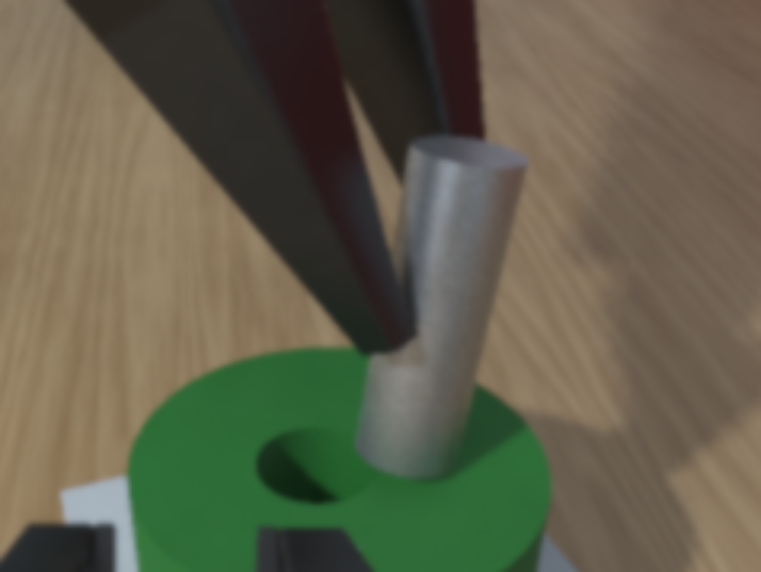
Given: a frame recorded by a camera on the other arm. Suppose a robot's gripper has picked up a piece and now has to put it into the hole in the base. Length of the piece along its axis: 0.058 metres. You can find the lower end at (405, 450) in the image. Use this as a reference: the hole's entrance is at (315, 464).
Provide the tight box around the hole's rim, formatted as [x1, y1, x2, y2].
[255, 427, 377, 504]
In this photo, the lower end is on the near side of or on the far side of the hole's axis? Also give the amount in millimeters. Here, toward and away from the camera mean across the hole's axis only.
far side, 2.8 mm
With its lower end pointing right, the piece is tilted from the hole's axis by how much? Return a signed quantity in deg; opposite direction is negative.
-7
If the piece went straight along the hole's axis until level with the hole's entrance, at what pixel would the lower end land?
(404, 459)
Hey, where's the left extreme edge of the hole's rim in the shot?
(255, 460)
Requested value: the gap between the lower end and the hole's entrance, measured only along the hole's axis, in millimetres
2.1 mm
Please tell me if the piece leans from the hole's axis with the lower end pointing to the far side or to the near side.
near side
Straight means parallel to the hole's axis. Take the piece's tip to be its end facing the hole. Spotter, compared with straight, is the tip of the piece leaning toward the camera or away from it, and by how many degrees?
Toward the camera, 9°
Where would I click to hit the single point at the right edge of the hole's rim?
(377, 467)
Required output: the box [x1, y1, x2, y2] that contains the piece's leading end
[355, 425, 456, 478]
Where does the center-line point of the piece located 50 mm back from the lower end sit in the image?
(459, 195)
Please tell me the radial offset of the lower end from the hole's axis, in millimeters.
17.0 mm
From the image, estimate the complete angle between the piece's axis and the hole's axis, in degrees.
11 degrees
